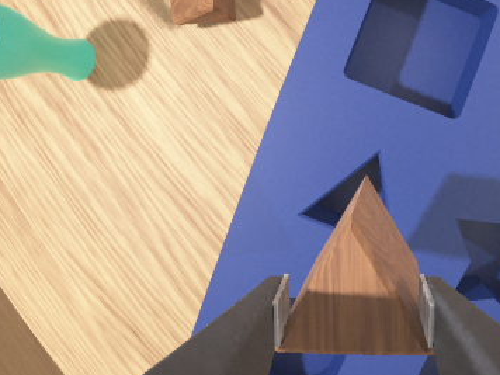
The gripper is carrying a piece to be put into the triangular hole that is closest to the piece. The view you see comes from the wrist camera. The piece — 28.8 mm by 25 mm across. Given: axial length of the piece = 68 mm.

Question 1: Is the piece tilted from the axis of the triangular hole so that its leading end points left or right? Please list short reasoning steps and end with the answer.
Leading end at [366, 232]
50 mm back along its center line: [357, 282]
If it were straight, that would be at [371, 287]
The difference has a component of 14.8 px left
At about 5.07 px/mm, that's 14.8 / 5.07 = 2.9 mm
Its back end leans asin(2.9 / 50) = 3° that way, so its leading end points right
So: right
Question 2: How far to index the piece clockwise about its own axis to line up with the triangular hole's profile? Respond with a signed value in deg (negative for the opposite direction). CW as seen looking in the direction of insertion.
21
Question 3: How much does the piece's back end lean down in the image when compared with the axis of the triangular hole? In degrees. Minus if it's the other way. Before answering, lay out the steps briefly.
Leading end at [366, 232]
50 mm back along its center line: [357, 282]
If it were straight, that would be at [371, 287]
The difference has a component of 5.5 px up in the image
At about 4.73 px/mm, that's 5.5 / 4.73 = 1.2 mm
Its back end leans asin(1.2 / 50) = 1° that way, so its leading end points down in the image
So: -1
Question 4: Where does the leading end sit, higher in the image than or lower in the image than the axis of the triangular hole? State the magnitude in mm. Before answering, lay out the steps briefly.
Leading end at [366, 232], triangular hole at [357, 206]
Gap along the axis ≈ 36.0 mm
Pushed straight in, it lands at [364, 209]
Its miss has a component of 2.3 px down in the image
Scale that way ≈ 2.83 px/mm
Offset = 2.3 / 2.83 = 0.8 mm
So: lower, 0.8 mm
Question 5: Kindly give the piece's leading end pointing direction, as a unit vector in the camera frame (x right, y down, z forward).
[0.06, 0.02, 1.00]
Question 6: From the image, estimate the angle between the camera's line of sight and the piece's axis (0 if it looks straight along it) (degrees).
12°
